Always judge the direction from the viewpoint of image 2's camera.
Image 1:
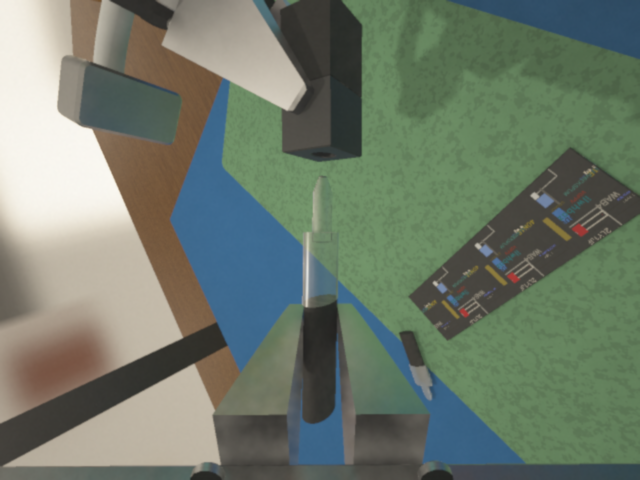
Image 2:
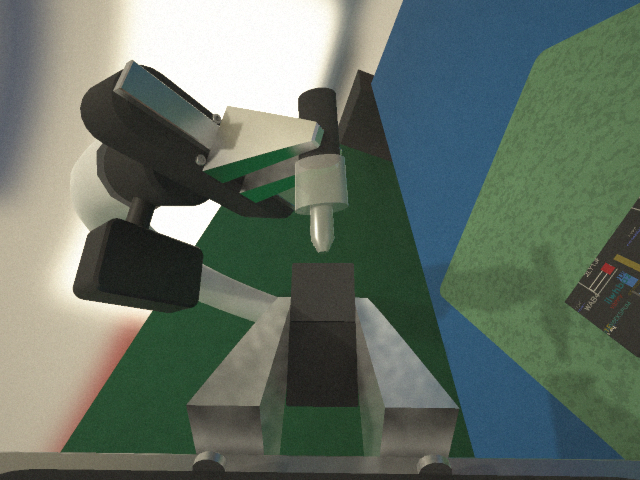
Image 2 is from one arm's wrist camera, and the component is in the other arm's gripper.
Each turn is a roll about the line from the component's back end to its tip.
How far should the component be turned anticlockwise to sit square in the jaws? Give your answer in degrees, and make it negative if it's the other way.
+22
